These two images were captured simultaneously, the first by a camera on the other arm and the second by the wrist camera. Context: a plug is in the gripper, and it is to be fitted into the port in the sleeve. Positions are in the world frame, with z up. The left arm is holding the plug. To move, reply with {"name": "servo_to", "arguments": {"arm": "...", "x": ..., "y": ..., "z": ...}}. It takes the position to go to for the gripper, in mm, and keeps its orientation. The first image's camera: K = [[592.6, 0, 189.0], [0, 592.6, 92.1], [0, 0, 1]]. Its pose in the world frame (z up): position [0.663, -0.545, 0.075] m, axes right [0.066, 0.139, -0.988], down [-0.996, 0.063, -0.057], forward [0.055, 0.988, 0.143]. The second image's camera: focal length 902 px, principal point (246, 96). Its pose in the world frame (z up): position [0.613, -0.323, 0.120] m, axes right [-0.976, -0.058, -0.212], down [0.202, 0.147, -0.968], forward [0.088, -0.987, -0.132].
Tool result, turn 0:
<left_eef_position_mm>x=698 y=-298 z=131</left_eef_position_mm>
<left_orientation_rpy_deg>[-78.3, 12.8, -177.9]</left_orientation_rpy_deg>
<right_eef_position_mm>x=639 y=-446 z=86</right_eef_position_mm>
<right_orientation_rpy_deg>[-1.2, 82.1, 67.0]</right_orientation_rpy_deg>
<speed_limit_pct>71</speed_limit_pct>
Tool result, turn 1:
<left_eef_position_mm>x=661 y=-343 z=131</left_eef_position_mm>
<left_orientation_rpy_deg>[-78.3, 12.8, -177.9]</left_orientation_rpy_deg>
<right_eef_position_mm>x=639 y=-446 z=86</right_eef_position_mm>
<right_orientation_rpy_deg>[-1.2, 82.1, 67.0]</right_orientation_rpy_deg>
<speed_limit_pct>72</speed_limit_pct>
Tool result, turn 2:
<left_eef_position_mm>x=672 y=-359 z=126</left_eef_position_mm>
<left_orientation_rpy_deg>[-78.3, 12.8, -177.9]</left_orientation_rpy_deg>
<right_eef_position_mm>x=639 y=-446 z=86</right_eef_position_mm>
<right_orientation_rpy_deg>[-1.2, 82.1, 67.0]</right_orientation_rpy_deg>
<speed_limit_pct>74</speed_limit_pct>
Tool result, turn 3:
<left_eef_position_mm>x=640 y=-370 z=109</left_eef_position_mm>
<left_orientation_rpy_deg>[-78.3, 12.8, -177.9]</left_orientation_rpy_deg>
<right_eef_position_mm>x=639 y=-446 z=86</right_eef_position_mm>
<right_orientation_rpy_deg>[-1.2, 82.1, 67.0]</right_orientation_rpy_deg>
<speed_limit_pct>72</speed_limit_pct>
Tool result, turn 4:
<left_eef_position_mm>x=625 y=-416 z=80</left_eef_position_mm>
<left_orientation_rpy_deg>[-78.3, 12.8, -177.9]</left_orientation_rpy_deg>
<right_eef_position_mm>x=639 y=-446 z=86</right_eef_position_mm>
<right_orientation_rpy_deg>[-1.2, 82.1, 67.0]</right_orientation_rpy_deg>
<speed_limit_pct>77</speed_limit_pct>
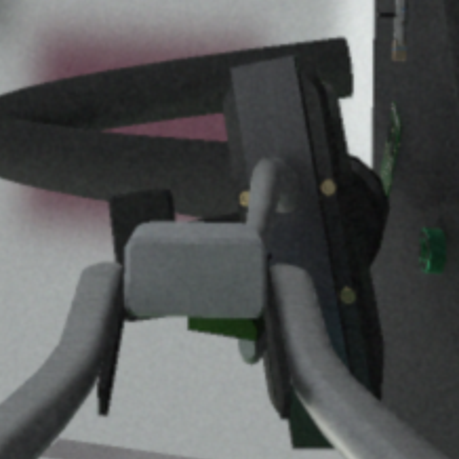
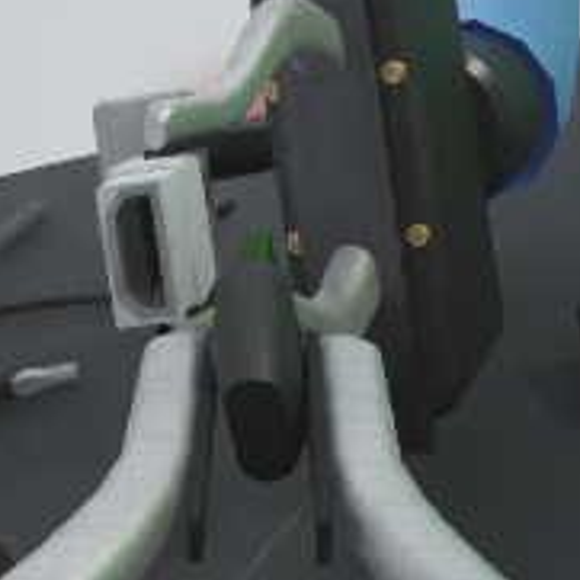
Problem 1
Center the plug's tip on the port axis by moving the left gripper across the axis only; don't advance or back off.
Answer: {"name": "servo_to", "arguments": {"arm": "left", "x": 640, "y": -417, "z": 86}}
